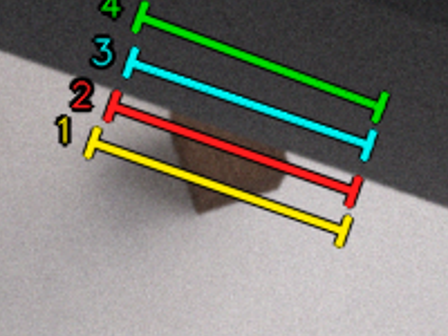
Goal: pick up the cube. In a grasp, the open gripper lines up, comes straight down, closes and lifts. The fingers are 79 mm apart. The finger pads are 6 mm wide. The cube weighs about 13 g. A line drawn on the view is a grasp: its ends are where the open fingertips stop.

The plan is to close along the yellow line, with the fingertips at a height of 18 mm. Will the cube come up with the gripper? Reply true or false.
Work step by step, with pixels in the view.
Open fingertips: [92, 142] and [343, 231]
Way in: clear.
The fingers overlap it by 10 mm from their tips.
They meet a corner or a slope.
That's too steep for friction to hold.
Answer: false
